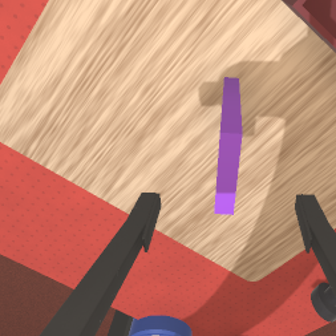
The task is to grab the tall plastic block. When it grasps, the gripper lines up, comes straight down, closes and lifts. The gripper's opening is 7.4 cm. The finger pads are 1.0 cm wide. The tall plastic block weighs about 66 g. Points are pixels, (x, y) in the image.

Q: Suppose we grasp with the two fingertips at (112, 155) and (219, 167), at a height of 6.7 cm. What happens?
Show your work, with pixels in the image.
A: Way in: a finger hits the tall plastic block at (220, 186).
Answer: A finger hits the tall plastic block on the way in.
